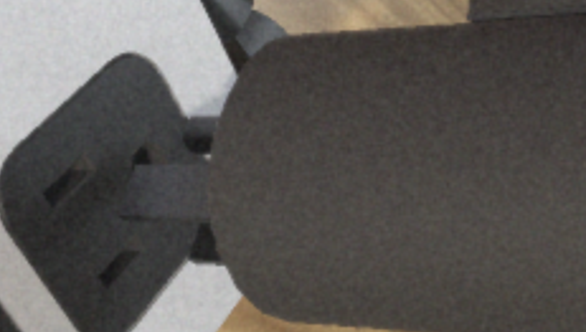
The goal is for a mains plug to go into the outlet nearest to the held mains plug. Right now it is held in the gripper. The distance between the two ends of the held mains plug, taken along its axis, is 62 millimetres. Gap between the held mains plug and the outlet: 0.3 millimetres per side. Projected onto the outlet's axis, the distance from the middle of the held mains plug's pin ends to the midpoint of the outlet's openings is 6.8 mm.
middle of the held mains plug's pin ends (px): [177, 177]

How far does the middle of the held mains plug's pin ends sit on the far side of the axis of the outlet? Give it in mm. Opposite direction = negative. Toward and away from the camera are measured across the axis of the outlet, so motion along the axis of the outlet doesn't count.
2.0

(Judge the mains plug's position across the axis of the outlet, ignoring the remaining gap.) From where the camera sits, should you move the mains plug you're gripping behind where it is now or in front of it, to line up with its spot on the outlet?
In front
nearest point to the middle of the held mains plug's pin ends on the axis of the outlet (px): [166, 196]
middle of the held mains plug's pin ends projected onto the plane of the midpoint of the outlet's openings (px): [134, 177]
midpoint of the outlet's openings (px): [122, 196]
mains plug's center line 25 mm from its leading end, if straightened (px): [354, 178]
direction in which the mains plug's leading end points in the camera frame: [-0.91, -0.01, 0.42]

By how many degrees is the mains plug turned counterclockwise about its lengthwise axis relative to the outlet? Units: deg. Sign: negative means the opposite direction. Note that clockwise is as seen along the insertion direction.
25

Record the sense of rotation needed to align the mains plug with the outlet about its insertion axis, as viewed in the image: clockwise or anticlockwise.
clockwise

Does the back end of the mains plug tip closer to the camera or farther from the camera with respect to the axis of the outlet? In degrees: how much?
0 deg
